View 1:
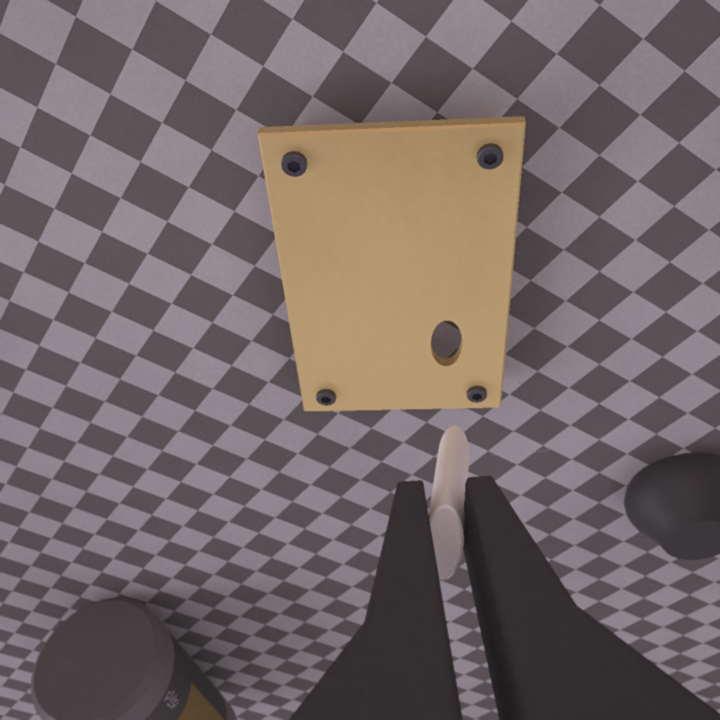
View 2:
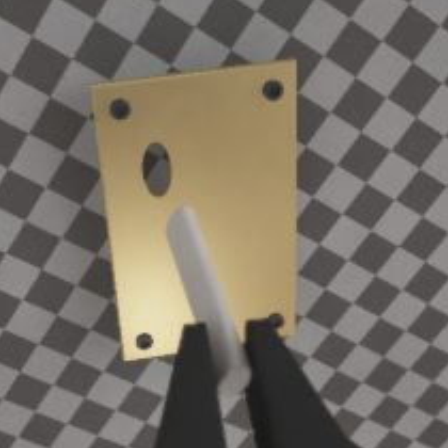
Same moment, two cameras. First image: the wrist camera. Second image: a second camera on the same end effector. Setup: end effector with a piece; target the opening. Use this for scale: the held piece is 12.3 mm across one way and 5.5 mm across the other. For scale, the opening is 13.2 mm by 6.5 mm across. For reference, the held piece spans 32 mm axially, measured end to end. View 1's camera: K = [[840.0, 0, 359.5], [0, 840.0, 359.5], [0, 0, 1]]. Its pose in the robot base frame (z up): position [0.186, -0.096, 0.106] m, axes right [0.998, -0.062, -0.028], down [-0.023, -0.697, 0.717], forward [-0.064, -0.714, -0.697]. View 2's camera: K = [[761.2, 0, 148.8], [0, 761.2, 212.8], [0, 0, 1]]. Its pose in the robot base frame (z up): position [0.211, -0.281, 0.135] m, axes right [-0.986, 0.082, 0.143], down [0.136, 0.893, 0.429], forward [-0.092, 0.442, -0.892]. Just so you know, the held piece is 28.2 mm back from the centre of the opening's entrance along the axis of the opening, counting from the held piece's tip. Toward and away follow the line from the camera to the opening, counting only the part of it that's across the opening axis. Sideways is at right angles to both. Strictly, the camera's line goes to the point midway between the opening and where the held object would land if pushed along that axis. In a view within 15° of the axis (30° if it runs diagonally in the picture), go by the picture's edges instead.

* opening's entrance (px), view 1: [446, 343]
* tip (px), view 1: [453, 456]
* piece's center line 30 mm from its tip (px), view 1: [444, 537]
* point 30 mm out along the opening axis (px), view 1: [453, 462]
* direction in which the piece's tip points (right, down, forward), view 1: [0.15, -0.29, 0.95]
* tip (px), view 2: [179, 224]
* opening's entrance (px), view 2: [157, 170]
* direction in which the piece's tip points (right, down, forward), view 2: [-0.26, -0.79, 0.55]
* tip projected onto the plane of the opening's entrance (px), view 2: [156, 167]
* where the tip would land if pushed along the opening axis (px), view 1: [446, 346]

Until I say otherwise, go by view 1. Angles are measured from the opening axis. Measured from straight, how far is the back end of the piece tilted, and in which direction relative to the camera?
29.3°, toward the camera

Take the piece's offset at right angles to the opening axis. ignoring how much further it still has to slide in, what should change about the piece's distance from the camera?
make it closer

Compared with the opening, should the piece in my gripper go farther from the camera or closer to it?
It should go closer to the camera.

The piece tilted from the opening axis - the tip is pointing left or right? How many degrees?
right, 3.9 deg
